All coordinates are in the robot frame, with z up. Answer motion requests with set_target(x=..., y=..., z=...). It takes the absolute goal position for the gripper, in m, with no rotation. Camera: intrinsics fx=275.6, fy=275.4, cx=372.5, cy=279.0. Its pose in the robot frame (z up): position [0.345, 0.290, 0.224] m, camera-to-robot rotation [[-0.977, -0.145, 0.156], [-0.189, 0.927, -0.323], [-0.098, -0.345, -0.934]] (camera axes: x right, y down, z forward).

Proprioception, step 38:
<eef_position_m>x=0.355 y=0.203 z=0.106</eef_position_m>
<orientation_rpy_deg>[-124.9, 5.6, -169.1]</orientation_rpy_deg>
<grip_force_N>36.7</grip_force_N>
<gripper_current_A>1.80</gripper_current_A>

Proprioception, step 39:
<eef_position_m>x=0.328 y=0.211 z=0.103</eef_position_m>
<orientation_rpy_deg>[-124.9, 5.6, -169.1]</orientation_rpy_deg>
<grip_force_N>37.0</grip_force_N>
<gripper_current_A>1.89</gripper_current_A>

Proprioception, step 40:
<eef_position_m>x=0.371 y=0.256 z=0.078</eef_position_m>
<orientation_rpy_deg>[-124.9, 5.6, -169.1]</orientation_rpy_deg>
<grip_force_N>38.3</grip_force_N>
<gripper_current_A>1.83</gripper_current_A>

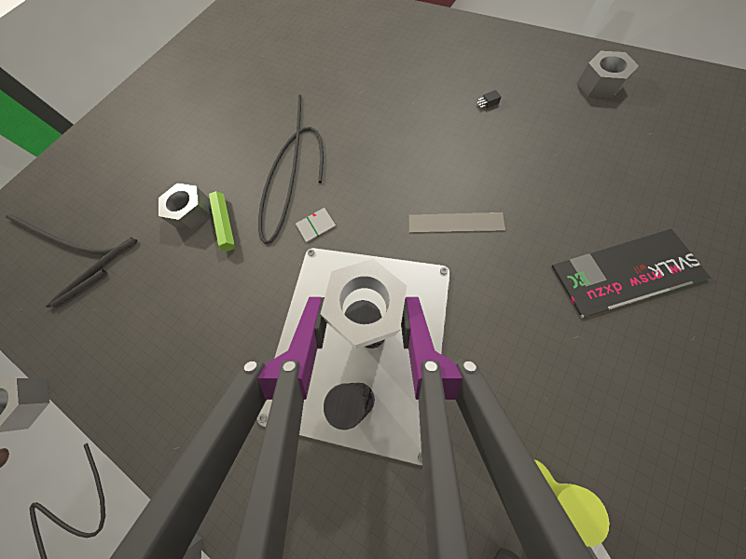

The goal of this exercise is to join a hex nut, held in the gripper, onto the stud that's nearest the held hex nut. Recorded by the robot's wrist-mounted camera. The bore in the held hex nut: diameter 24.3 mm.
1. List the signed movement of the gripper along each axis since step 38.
x=0.016 y=0.053 z=-0.028
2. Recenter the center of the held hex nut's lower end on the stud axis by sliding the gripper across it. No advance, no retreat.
set_target(x=0.374, y=0.259, z=0.078)
